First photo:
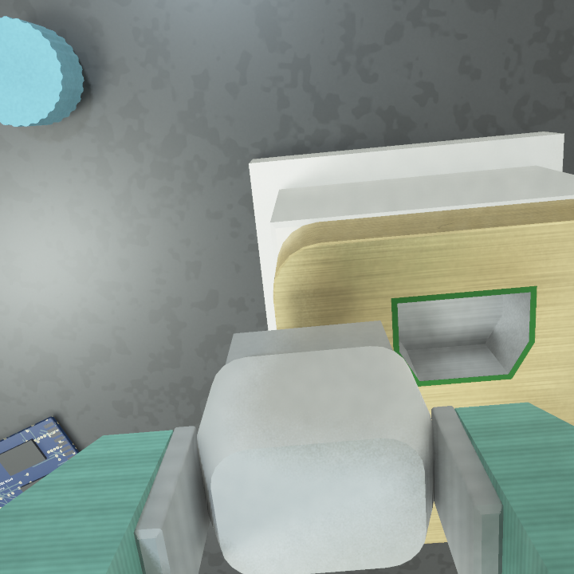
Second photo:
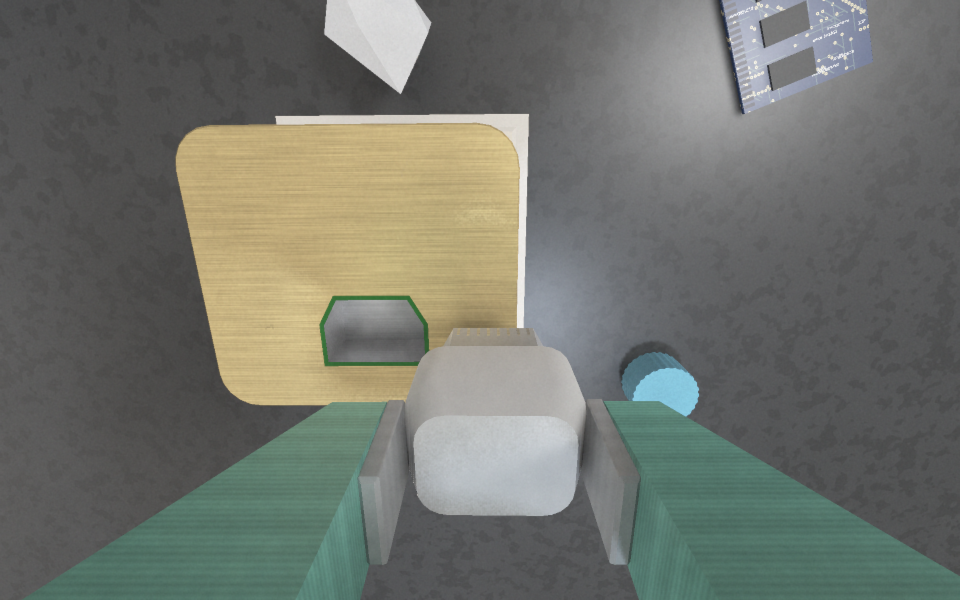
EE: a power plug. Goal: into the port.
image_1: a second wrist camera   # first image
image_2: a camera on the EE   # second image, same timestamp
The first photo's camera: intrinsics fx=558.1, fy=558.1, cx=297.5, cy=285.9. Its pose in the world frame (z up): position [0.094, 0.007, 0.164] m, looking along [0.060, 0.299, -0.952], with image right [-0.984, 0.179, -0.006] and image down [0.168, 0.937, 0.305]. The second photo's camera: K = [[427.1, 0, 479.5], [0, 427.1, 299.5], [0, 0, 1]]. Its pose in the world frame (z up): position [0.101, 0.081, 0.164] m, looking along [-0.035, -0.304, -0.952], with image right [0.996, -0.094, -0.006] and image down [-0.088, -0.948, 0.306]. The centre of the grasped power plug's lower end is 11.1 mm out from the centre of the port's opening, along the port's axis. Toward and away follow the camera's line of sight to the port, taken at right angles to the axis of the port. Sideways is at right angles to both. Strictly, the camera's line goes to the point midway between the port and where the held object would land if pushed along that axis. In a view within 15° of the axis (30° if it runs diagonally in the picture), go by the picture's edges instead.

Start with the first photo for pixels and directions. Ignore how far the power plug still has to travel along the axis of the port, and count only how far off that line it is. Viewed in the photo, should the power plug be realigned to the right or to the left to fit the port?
Right
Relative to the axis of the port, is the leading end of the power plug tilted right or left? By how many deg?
Left, 1°
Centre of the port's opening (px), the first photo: [463, 338]
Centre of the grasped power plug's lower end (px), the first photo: [311, 370]
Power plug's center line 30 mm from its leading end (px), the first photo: [320, 508]
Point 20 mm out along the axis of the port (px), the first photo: [505, 397]
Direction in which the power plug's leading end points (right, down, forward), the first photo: [-0.01, -0.30, 0.95]
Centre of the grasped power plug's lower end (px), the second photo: [493, 361]
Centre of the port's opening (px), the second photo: [374, 331]
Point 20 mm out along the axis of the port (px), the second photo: [346, 375]
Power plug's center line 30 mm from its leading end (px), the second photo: [495, 465]
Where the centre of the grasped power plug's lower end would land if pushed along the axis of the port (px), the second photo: [492, 339]
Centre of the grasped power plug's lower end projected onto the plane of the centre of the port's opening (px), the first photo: [309, 341]
